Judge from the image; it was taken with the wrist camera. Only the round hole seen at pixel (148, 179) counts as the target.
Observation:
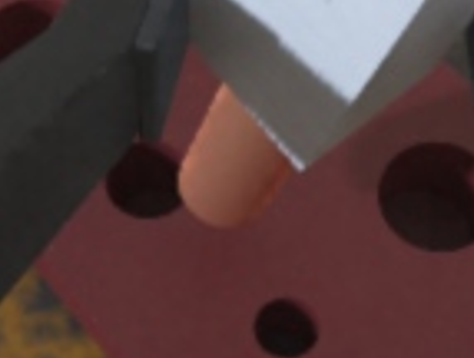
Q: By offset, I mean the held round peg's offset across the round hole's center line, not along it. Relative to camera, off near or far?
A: Near
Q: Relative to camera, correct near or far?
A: Far
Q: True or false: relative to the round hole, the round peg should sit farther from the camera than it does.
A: True
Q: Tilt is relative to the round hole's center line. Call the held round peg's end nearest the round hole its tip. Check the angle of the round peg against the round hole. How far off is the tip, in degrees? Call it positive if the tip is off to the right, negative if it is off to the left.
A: -13°
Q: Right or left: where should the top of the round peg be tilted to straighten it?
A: left
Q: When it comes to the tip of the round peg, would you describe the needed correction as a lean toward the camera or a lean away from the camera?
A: Toward
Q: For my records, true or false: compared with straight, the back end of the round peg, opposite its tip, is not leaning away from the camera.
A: True
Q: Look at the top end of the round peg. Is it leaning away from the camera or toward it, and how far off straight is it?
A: Toward the camera, 2 degrees
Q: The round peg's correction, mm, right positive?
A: -12.0 mm
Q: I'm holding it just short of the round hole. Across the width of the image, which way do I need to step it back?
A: To the left.
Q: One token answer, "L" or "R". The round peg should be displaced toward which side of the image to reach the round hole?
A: L
